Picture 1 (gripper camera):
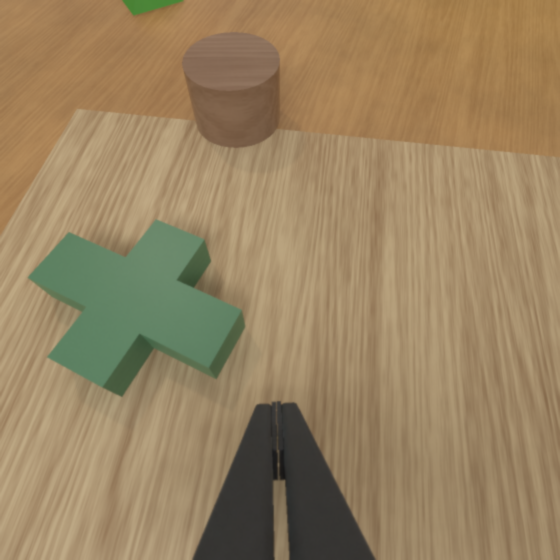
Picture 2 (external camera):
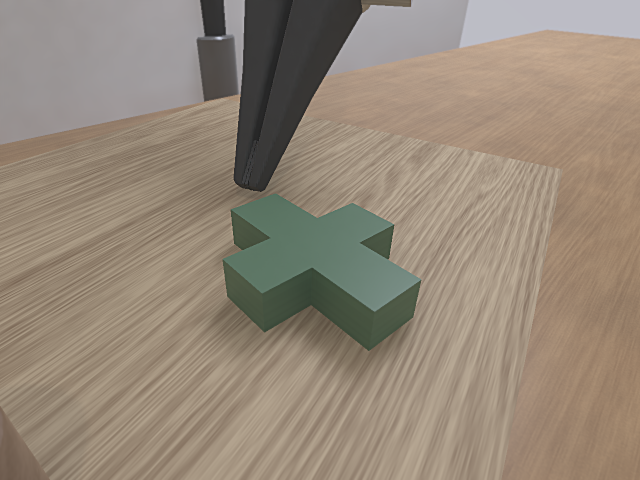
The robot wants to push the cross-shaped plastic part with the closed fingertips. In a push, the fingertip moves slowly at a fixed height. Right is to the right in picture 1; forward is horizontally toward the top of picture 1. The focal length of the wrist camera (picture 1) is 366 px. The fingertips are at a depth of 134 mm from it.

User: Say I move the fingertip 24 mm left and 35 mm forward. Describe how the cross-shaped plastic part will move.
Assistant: It slides, and turns counterclockwise by about 10° (seen from above).

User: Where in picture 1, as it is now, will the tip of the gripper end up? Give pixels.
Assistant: (219, 324)

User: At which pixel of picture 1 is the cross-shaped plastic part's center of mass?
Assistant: (139, 302)

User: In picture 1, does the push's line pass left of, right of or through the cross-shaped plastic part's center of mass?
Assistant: Right of it

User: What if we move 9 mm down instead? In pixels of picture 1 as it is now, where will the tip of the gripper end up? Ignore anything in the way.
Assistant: (276, 417)

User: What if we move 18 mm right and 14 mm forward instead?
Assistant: (324, 376)

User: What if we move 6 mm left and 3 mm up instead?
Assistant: (261, 413)
